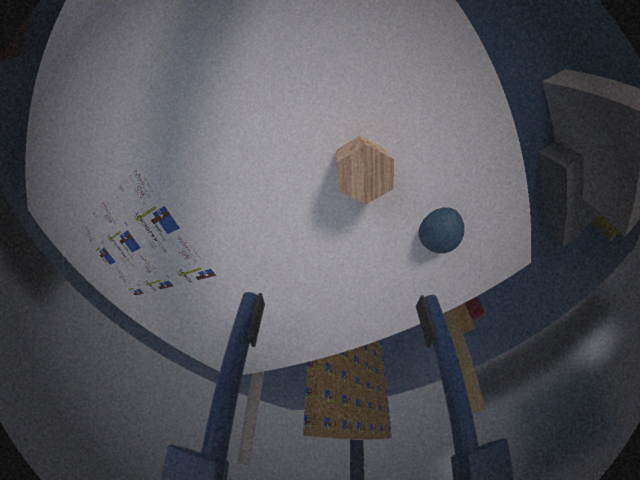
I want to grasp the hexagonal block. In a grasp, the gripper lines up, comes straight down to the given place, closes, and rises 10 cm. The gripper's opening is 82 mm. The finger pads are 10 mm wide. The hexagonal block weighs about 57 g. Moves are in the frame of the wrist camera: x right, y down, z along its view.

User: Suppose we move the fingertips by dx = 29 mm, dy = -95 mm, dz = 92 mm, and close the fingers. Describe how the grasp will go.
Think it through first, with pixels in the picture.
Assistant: Open fingertips: [319, 171] and [404, 175]
Their height above the table: 33 mm
Way in: clear.
The fingers overlap it by 9 mm from their tips.
Width at the pads: 52 mm
Once gripped, the pads press on it about 5° from head-on.
Weight: about 57 g
Center of mass: [363, 168], 1 mm horizontally from the middle of where it's gripped
The pads can hold that.
Answer: It's held firmly, and lifts cleanly.

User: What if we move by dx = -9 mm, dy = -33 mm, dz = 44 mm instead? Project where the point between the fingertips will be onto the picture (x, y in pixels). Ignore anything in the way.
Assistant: [324, 238]

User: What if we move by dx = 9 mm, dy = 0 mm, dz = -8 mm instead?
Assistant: [362, 305]

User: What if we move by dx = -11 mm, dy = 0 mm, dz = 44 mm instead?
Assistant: [321, 285]

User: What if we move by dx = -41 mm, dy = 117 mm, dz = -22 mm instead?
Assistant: [274, 470]

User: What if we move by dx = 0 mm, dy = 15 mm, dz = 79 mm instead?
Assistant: [333, 294]

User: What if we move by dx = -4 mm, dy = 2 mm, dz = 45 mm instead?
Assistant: [331, 287]

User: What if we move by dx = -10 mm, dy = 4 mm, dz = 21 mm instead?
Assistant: [321, 298]

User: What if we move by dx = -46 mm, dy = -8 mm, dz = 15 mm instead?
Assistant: [260, 280]
